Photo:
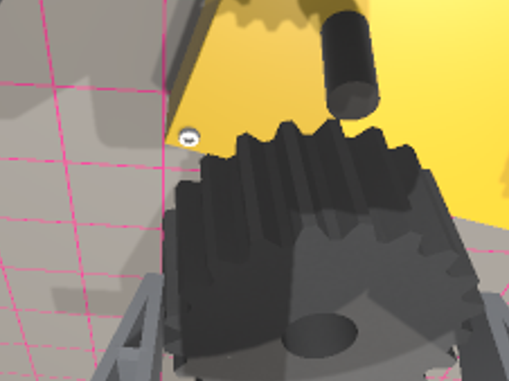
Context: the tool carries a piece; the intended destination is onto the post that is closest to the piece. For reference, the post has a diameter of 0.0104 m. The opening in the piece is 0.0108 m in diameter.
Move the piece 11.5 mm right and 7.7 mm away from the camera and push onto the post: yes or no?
No. Tilt the piece's tail end 7° left and 6° away from the camera, pivoting on its leading end. Then make that move, and guide it straight on.
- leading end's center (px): (297, 230)
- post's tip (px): (353, 101)
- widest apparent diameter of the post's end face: 54 px
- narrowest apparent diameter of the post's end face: 38 px
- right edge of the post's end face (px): (380, 98)
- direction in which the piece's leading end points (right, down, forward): [0.00, -0.70, 0.71]
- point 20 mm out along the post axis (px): (361, 175)
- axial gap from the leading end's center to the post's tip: 37.6 mm
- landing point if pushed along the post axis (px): (291, 79)
